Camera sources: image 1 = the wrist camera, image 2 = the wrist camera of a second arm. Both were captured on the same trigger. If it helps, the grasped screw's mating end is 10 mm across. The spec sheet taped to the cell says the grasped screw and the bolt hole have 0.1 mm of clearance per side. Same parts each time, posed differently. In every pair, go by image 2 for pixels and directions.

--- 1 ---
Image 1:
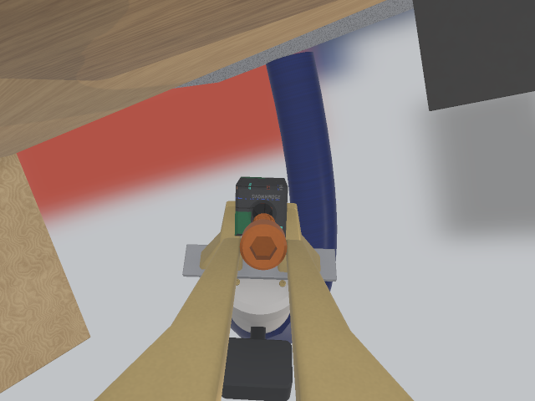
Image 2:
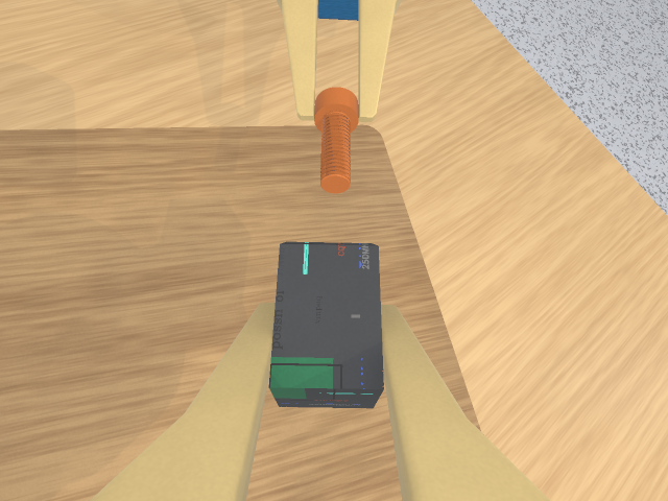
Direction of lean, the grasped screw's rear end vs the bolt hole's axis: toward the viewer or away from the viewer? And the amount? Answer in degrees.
Away, 2°
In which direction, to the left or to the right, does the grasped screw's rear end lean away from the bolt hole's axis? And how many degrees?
0°
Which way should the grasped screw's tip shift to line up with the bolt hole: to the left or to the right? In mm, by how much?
Left, 0.9 mm
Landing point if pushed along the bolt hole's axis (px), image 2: (334, 262)
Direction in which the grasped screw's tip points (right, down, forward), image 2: [-0.01, 0.87, -0.50]

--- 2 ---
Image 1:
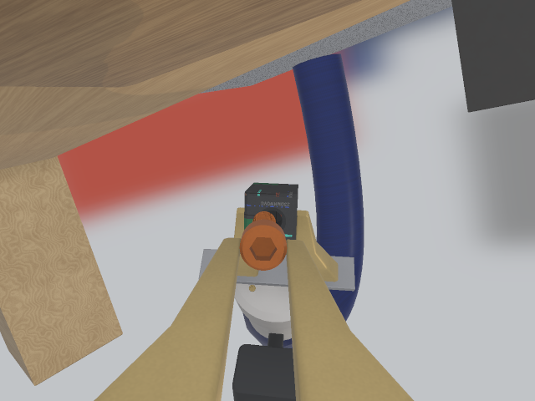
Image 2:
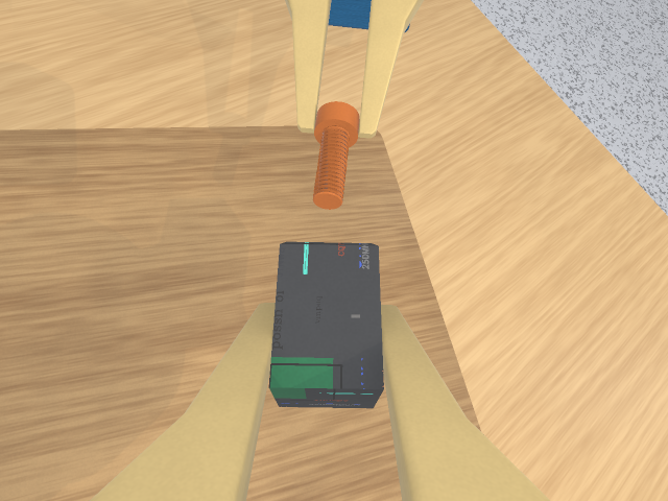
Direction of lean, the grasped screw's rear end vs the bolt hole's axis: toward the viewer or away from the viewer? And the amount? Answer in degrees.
0°
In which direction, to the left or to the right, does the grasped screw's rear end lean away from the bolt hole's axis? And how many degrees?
Right, 5°
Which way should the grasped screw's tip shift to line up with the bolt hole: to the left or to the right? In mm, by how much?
Right, 1.6 mm
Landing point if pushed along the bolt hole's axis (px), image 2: (326, 267)
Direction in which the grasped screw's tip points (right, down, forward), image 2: [-0.10, 0.88, -0.46]

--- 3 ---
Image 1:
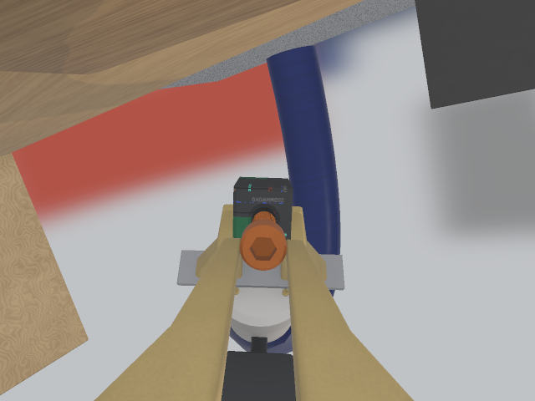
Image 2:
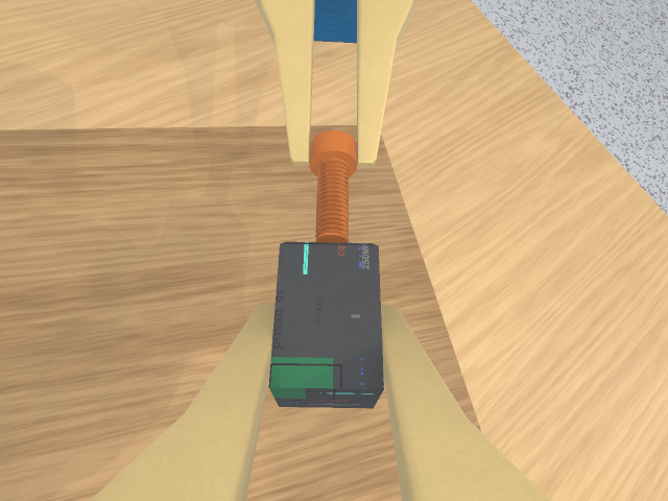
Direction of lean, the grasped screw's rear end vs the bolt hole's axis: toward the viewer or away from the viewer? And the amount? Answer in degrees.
0°
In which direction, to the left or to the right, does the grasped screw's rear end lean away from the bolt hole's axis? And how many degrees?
0°
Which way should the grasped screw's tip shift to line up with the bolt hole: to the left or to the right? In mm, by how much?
0.0 mm
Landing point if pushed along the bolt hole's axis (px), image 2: (331, 260)
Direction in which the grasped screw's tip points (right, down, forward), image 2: [-0.01, 0.88, -0.47]
